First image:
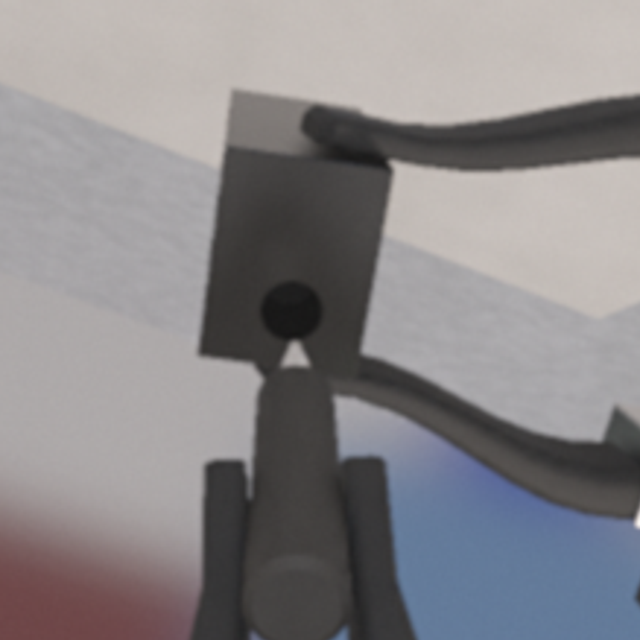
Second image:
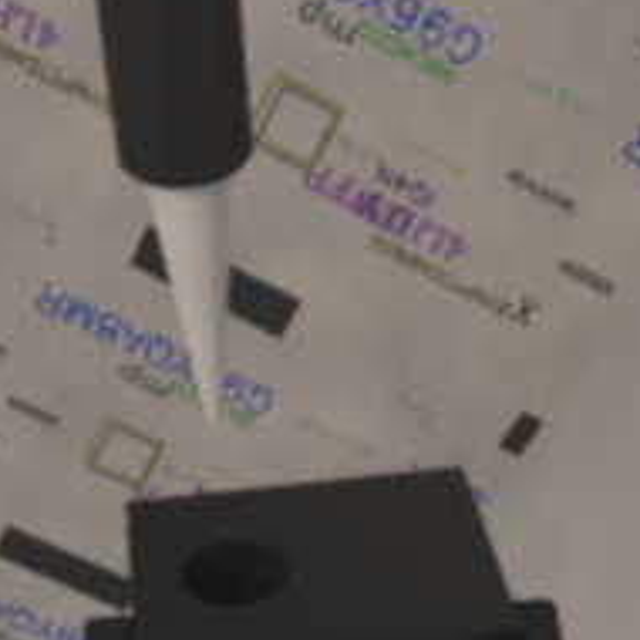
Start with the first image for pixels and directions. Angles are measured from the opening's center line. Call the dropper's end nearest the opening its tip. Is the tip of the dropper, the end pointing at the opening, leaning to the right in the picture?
Yes
